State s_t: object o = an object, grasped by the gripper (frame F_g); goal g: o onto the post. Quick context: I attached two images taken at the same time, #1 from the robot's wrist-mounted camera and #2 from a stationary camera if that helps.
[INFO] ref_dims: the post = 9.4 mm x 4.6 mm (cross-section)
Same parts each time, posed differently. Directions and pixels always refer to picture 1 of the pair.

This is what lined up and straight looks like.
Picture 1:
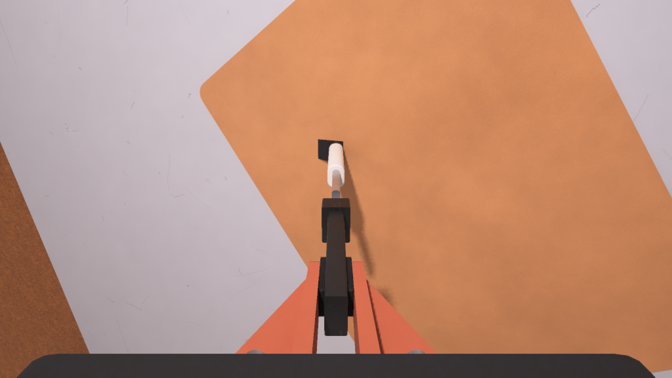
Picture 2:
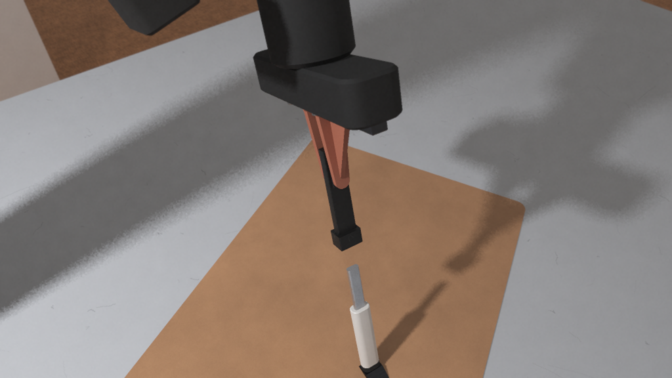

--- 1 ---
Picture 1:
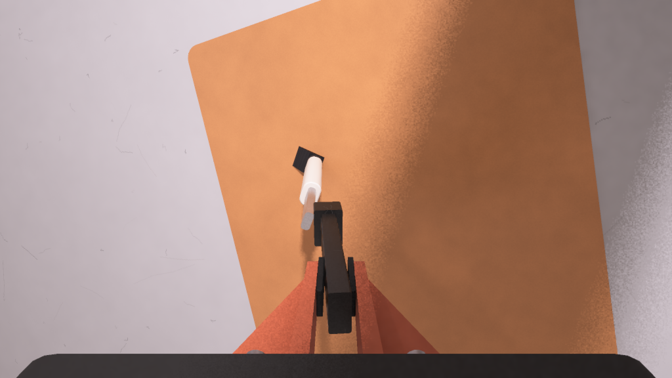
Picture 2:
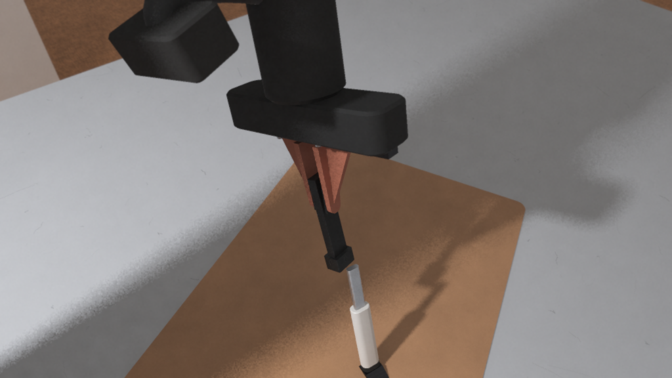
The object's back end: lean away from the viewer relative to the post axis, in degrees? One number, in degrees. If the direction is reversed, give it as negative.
-2
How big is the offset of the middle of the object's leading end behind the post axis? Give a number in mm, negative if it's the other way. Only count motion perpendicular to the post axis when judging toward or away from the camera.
-2.0
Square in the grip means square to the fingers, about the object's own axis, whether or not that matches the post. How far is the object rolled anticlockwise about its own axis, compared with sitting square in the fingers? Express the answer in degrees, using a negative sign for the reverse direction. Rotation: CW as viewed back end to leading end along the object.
0

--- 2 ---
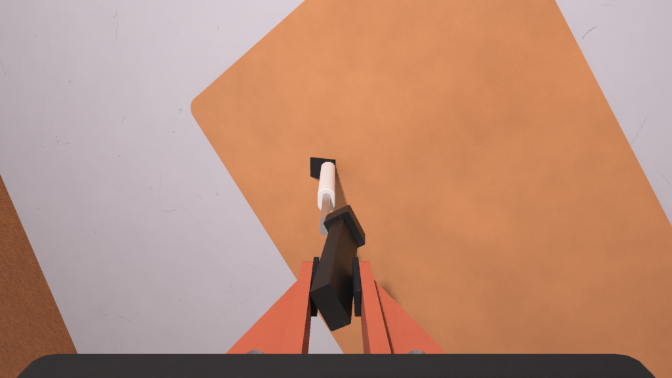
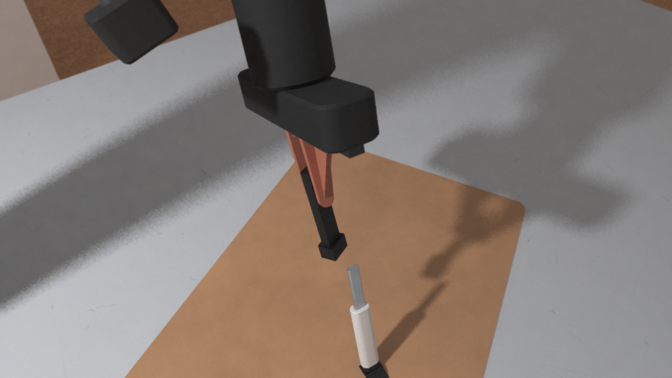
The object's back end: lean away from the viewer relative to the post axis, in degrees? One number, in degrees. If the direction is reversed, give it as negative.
-6
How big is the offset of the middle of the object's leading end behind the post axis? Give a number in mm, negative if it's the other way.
-6.9
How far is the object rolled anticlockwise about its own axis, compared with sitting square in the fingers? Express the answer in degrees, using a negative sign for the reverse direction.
+27

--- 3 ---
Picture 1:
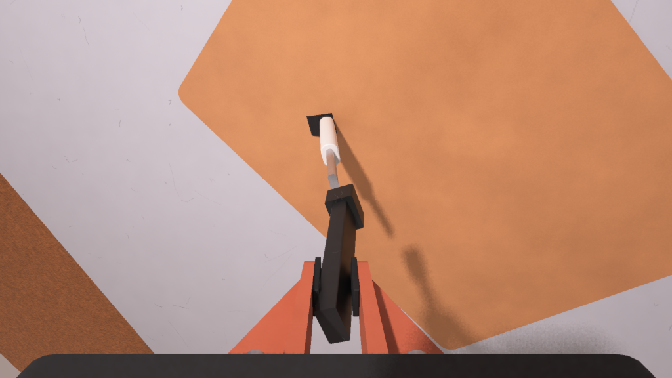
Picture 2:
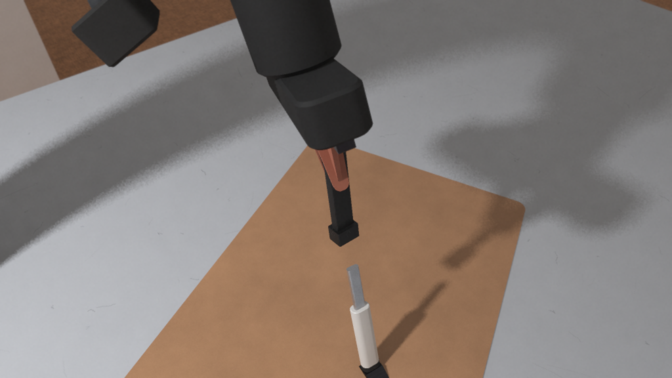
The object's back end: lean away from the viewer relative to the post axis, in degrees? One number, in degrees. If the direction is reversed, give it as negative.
0
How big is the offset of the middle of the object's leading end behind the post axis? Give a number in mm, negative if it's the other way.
-0.2
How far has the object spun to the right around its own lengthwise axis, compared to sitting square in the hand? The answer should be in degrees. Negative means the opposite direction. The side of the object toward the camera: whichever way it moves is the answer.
-19
